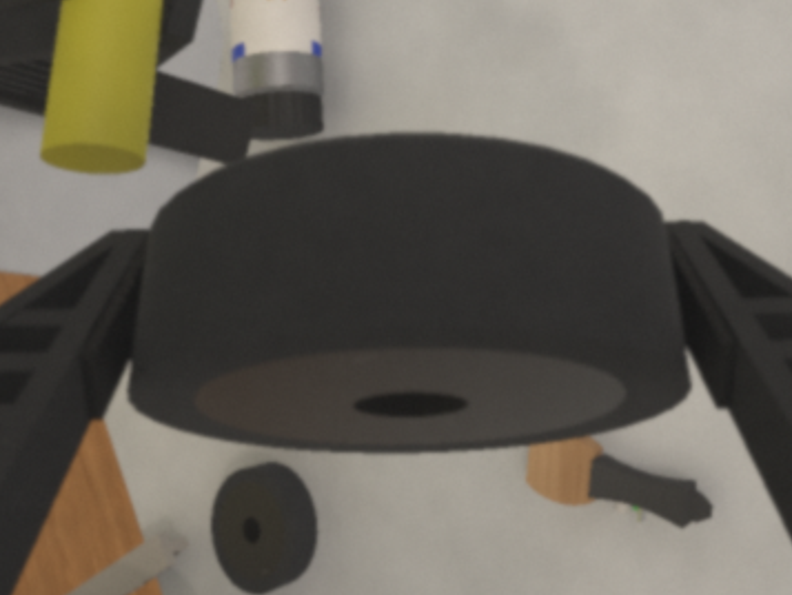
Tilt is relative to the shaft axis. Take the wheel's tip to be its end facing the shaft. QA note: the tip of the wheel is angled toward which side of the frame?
Right
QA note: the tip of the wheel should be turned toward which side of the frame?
Left
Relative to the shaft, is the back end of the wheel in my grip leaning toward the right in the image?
No
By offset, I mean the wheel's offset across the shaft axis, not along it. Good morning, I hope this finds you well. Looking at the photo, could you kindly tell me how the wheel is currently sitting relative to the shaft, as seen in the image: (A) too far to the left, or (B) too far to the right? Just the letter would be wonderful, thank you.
B
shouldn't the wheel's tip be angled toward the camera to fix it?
yes
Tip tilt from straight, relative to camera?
8° away from the camera.
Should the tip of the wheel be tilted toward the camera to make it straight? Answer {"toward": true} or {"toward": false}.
{"toward": true}
